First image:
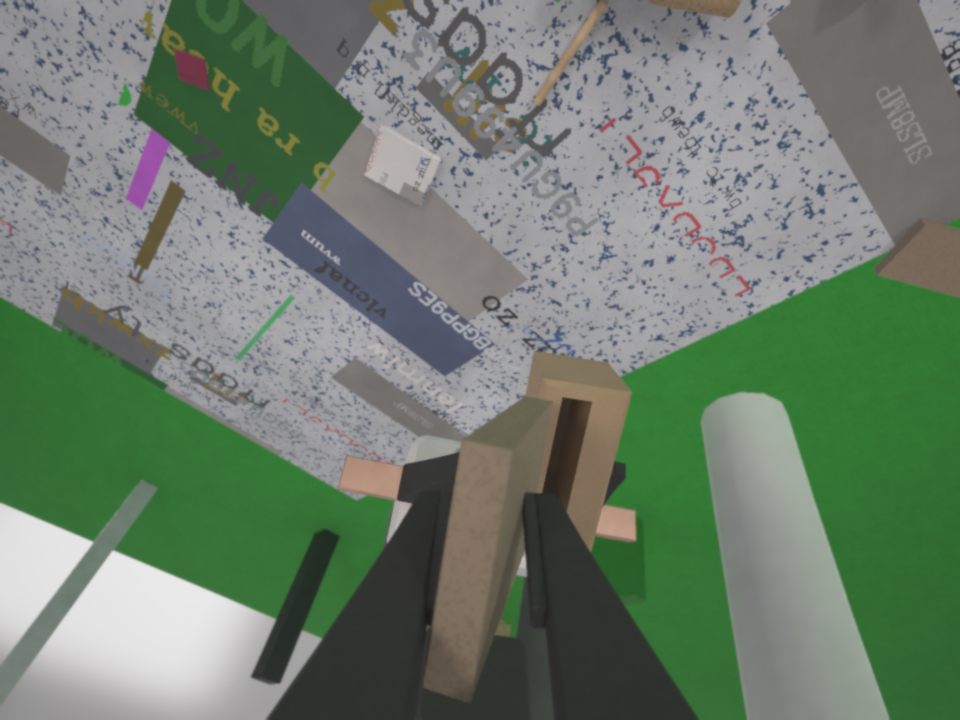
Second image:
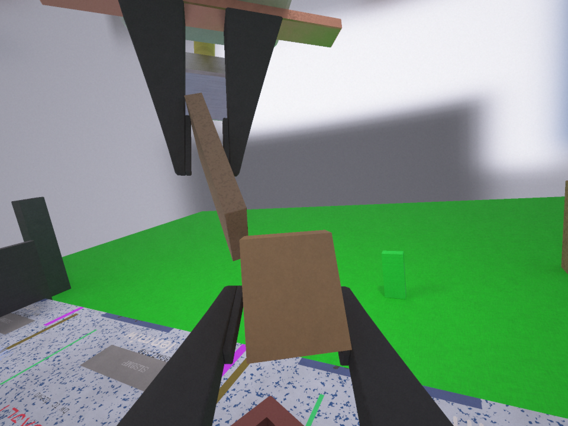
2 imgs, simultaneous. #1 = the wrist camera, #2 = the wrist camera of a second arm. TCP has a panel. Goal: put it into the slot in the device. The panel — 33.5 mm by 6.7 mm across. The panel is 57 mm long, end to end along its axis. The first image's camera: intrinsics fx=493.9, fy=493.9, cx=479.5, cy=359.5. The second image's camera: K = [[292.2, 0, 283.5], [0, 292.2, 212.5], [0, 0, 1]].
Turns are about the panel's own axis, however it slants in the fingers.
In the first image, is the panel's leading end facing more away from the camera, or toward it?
Away
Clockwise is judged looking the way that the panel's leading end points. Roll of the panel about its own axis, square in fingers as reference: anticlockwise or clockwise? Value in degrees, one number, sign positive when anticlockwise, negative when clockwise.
-9
